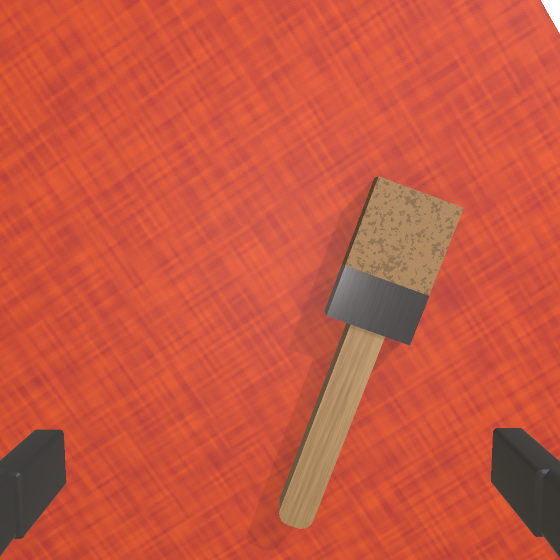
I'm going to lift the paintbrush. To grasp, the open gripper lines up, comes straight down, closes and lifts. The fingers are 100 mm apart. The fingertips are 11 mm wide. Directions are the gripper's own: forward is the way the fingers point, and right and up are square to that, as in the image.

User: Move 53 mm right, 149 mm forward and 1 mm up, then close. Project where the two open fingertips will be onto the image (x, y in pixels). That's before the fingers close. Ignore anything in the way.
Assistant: [283, 326] and [481, 326]

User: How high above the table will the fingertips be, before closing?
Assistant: 2 mm

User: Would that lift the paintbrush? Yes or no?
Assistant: Yes
